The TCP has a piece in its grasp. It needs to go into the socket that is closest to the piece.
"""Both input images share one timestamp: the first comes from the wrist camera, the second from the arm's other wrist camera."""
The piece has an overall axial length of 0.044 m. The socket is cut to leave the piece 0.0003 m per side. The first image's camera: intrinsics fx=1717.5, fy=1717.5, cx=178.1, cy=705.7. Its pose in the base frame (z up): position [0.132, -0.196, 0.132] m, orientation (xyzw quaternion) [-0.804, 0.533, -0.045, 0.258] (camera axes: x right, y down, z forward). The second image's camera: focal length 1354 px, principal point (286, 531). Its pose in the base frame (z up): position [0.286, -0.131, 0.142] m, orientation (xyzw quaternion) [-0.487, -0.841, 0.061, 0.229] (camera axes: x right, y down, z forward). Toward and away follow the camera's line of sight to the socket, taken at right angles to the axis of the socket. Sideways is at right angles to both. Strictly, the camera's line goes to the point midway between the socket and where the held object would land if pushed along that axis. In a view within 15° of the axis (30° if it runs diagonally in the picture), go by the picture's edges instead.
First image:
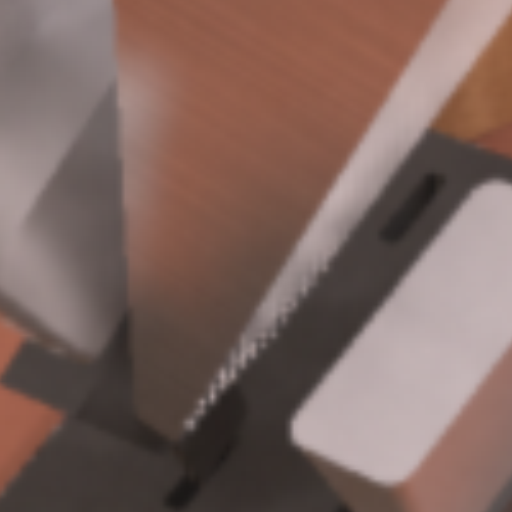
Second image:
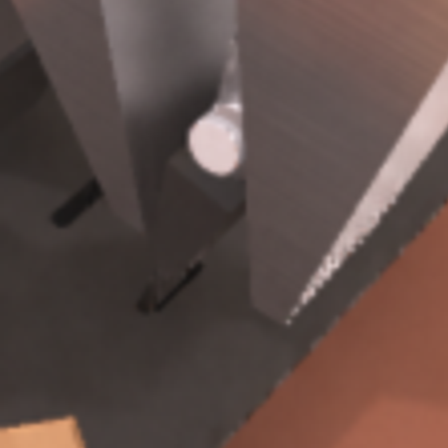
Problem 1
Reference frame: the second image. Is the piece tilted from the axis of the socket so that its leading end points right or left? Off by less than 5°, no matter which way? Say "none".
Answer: none
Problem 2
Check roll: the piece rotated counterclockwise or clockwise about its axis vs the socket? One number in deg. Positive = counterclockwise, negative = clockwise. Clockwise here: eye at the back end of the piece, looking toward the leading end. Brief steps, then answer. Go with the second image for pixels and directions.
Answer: Across its leading end, its midline runs from (154, 287) to (165, 296)
Matched to the socket, that would run from (154, 287) to (164, 296)
So it's rolled about 2° counterclockwise
=> 2
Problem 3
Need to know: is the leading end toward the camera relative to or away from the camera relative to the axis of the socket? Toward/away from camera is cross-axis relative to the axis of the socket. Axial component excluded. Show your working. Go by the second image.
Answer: The second image: leading end at (159, 292), socket at (174, 283)
The first image: leading end at (220, 443), socket at (201, 470)
Let g be the gap along the axis, d the offset away from the second image's camera, and s the offset to the right in the second image
s ≈ -1.0 mm
In the second image it looks -1.6 mm out along the axis: 0.55 g + 0.84 d = -1.6
In the first image it looks 1.7 mm out along the axis: 0.61 g - 0.65 d + 0.46 s = 1.7
Solving: g = 0.9 mm, d = -2.5 mm
=> Toward
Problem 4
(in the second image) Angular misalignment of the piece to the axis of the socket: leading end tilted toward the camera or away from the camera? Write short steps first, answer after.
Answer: If it were straight, the piece would be seen about 33° from end-on
It's seen about 42° from end-on
Its back end leans 42 - 33 = 9° away from the camera, so its leading end points toward the camera
=> Toward
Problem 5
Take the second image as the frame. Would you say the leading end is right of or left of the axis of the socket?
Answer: Left
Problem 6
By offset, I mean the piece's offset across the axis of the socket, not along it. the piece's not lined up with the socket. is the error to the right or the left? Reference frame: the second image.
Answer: to the left
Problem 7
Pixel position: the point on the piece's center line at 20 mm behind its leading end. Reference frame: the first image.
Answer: (144, 321)
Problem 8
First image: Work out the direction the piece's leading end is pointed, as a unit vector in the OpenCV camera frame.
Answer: [0.31, 0.32, 0.89]
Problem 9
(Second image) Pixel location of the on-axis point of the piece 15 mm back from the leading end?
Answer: (212, 207)
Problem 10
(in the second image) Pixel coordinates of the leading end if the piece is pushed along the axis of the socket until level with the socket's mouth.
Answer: (157, 295)
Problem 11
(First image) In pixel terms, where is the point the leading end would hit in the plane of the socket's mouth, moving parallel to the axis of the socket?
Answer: (221, 449)
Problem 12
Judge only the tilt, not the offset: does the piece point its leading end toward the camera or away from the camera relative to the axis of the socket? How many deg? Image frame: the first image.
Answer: 6° away
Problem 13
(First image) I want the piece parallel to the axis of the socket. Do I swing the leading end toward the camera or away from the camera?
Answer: Toward
